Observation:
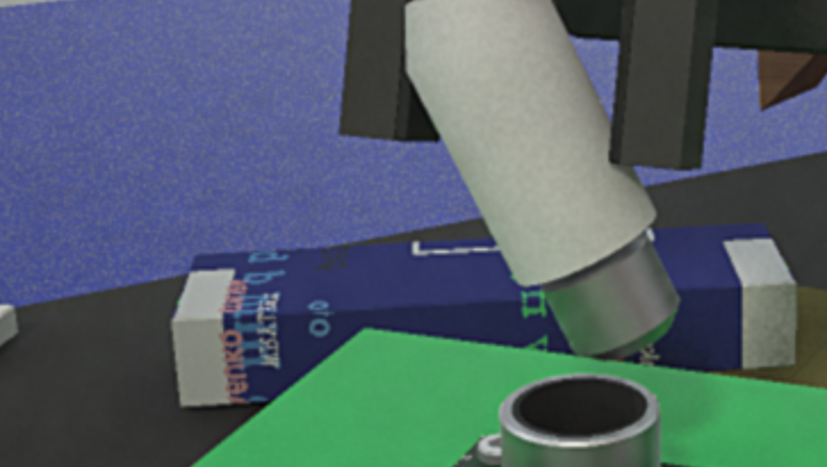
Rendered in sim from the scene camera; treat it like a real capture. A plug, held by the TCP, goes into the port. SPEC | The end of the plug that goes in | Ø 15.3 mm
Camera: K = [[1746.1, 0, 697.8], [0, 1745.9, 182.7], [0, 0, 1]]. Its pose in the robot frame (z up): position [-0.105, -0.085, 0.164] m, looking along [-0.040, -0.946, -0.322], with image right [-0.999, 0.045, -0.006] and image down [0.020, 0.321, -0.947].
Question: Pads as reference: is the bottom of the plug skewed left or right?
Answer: right
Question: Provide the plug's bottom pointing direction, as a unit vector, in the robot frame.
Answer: [-0.42, 0.09, -0.90]
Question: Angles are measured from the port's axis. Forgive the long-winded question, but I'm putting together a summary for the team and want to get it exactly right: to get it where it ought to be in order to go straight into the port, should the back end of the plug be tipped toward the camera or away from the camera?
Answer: Toward
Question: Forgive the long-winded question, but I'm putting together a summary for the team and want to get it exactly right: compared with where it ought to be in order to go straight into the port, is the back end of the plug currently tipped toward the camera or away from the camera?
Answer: Away
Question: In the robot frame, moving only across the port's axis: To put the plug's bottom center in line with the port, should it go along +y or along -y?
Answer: +y
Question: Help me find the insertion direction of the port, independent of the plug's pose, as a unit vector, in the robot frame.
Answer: [0.00, 0.00, -1.00]
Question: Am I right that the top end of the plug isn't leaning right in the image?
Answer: Yes
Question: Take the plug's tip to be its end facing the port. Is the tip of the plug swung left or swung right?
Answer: It's swung right.
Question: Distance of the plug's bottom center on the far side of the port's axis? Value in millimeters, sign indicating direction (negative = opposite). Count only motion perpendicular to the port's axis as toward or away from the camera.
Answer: +3.5
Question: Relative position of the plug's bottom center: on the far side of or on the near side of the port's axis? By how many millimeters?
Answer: far side, 3.5 mm
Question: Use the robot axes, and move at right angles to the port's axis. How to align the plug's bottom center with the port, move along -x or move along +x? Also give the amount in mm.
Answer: +x, 7.2 mm
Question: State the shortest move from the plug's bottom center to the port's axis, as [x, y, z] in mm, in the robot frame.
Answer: [7.2, 3.6, 0.0]
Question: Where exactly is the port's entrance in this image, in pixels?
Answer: [579, 406]
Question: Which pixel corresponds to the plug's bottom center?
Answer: [634, 339]
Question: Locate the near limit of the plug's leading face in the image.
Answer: [633, 353]
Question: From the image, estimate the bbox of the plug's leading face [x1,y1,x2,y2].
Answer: [597, 318, 671, 361]
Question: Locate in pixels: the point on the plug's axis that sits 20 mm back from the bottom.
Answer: [565, 205]
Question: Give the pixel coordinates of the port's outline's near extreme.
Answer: [579, 434]
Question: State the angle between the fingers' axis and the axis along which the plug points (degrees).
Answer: 33.0°
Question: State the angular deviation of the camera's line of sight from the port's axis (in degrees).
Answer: 64.0°
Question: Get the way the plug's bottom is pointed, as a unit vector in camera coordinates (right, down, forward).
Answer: [0.43, 0.88, 0.22]
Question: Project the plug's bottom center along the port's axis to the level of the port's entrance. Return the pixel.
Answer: [635, 392]
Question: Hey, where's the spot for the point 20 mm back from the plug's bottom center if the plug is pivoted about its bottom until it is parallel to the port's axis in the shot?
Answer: [631, 194]
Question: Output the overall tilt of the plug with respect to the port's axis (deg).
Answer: 25.4°
